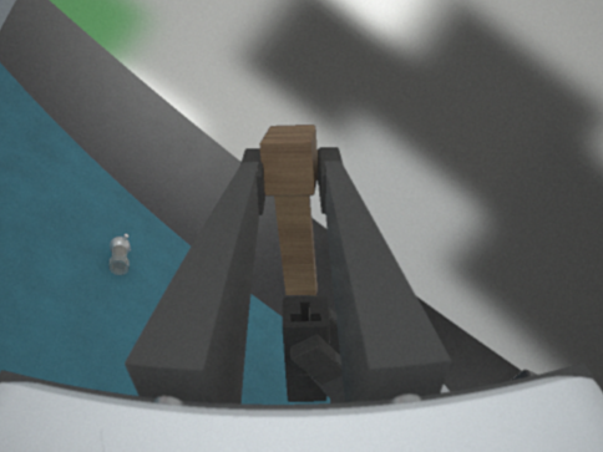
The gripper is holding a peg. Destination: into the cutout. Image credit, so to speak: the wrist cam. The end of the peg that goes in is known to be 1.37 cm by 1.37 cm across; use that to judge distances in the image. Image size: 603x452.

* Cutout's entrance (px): (305, 311)
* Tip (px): (302, 286)
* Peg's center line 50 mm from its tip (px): (293, 190)
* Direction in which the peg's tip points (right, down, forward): [0.06, 0.93, 0.36]
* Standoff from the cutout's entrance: 18.4 mm
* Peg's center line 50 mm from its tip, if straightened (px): (301, 189)
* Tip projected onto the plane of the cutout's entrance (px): (303, 315)
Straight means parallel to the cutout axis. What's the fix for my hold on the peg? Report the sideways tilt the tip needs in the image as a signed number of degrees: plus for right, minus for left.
-4°
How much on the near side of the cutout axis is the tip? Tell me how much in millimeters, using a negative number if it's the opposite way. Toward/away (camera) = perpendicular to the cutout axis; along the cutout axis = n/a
2.8
